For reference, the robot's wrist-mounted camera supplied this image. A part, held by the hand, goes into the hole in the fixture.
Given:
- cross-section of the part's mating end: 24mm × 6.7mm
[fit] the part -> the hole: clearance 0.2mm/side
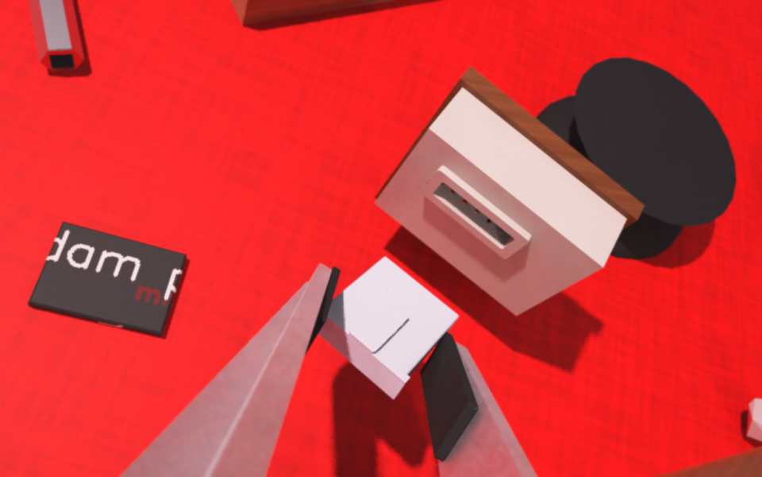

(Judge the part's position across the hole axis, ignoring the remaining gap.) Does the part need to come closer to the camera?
Yes.
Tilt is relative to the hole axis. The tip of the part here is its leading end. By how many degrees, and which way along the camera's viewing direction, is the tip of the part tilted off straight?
16° away from the camera
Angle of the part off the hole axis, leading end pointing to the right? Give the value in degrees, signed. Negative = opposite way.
8
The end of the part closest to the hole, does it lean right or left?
It leans right.
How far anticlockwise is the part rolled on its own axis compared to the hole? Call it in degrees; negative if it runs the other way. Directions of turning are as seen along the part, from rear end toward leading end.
11
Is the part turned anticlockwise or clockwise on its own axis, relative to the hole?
anticlockwise
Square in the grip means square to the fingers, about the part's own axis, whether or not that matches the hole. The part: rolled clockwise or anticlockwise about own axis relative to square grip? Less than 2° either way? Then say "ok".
anticlockwise
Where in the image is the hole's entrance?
(473, 216)
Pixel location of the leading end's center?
(416, 293)
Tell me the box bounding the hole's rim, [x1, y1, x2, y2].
[431, 181, 515, 249]
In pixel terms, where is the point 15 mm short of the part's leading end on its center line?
(384, 324)
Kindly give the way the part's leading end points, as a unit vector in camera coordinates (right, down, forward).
[0.55, -0.43, 0.71]
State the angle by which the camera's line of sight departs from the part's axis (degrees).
45
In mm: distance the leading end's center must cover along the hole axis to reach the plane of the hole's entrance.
25.9 mm
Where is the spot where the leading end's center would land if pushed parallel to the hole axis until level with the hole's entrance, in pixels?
(463, 224)
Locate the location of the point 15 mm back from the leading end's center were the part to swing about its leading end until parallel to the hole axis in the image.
(386, 338)
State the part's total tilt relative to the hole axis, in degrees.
18
